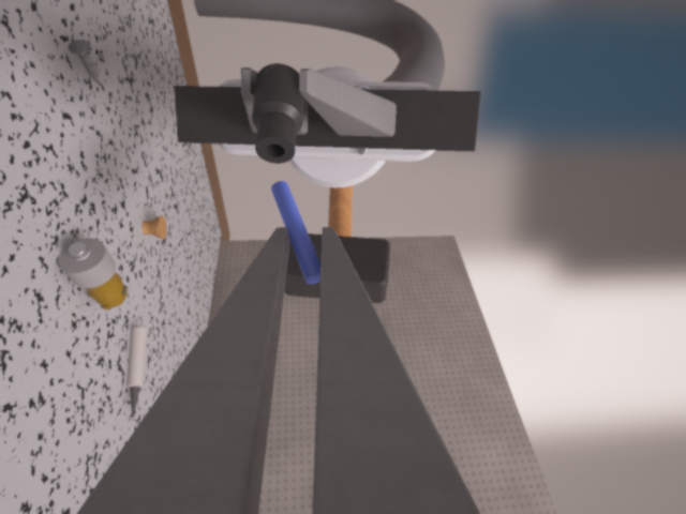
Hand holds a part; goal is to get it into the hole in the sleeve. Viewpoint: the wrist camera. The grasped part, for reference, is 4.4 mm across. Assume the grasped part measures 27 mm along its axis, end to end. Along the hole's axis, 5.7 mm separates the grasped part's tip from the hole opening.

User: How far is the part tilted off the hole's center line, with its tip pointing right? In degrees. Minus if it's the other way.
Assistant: -19
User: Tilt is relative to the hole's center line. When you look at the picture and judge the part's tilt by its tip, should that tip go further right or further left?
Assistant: The tip should go further right.
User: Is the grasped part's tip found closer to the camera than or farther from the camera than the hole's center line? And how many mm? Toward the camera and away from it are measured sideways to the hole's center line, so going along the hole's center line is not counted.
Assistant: 6.5 mm farther
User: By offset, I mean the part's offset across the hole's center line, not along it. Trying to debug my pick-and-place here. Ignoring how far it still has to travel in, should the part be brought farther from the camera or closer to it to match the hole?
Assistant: Closer
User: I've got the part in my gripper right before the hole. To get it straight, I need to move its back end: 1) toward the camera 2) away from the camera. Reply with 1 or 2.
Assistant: 2
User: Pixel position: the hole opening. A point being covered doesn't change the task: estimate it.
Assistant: [275, 150]
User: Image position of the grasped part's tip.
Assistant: [279, 187]
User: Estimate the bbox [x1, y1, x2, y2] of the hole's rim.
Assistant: [265, 144, 285, 157]
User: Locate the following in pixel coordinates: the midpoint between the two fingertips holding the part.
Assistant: [305, 235]
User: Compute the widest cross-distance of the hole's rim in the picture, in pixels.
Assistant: 20
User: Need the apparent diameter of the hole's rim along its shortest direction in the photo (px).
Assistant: 13
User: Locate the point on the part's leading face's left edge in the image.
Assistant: [270, 188]
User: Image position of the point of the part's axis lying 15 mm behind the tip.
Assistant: [298, 235]
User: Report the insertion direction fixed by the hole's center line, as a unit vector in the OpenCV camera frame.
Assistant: [-0.02, -0.90, 0.44]
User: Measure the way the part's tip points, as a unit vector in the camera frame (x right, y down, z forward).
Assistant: [-0.36, -0.81, 0.46]
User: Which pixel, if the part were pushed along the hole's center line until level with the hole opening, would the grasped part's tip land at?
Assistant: [280, 168]
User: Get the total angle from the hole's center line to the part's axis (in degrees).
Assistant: 21
